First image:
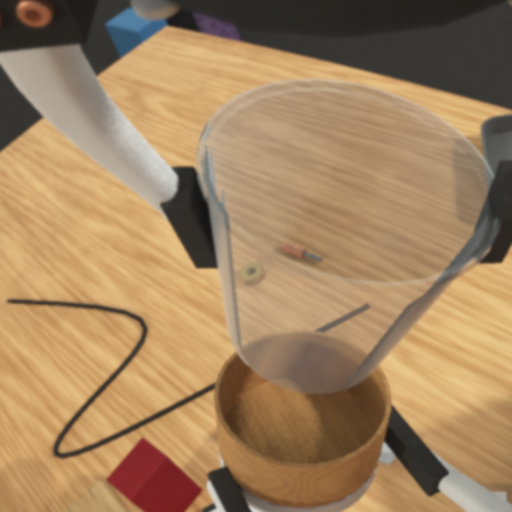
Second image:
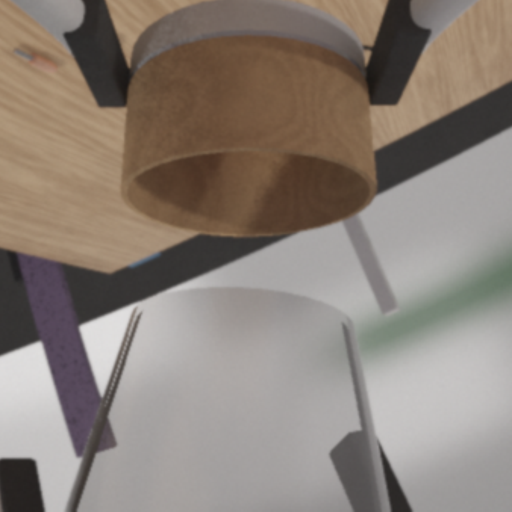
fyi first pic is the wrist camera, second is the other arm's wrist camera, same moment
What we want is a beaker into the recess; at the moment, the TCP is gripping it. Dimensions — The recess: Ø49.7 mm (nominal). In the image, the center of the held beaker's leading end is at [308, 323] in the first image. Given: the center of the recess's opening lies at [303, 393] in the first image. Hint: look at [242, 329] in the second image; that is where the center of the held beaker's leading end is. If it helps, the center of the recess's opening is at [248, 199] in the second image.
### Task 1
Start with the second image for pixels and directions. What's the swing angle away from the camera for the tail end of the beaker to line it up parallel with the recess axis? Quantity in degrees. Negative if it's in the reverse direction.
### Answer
10
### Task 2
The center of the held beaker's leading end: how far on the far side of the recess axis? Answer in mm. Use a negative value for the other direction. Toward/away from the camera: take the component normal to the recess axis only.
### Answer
2.2
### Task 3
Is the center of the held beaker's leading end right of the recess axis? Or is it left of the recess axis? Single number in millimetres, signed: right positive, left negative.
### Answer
-1.4
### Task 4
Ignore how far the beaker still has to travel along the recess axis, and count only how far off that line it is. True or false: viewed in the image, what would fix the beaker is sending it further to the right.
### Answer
True
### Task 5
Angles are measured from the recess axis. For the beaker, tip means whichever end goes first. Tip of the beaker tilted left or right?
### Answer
Right
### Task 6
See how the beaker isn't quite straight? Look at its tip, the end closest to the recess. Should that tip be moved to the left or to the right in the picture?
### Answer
Left
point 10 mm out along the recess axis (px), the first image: [304, 371]
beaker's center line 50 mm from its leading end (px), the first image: [349, 184]
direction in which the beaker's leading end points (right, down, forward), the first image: [-0.20, 0.72, 0.66]
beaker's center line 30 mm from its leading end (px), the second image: [232, 479]
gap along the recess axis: 26.8 mm
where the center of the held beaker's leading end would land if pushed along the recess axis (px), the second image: [242, 202]
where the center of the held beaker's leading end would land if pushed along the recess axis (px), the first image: [303, 386]
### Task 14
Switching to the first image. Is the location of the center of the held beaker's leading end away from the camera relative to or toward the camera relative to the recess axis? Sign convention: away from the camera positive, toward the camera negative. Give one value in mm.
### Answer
2.6
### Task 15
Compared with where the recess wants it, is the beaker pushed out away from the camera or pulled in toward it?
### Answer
Pushed out
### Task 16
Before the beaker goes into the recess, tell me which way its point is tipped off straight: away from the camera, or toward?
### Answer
Away
